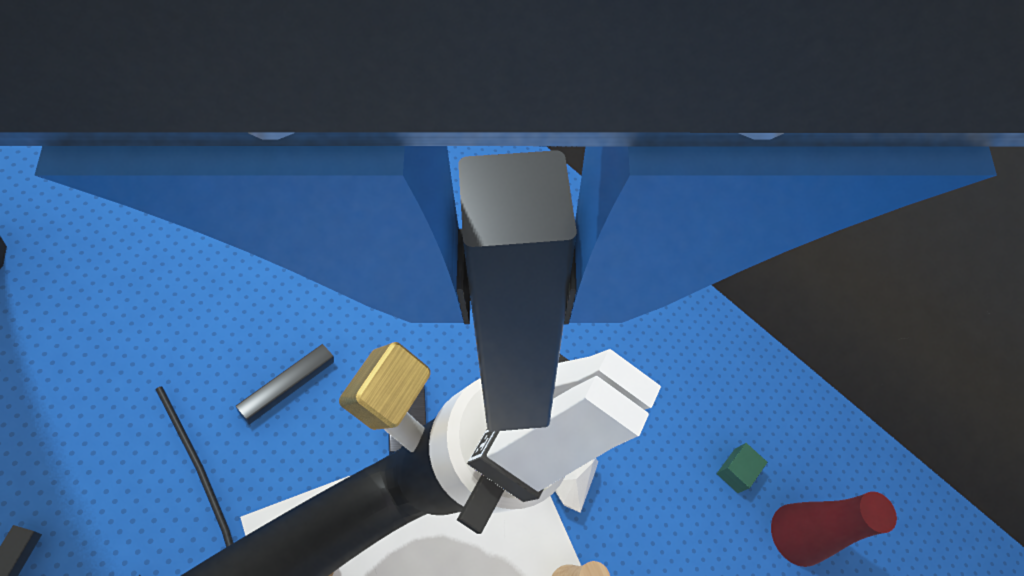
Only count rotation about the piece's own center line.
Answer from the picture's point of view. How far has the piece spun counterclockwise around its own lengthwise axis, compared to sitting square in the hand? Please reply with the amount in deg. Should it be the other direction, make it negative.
4.9

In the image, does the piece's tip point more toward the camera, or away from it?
away
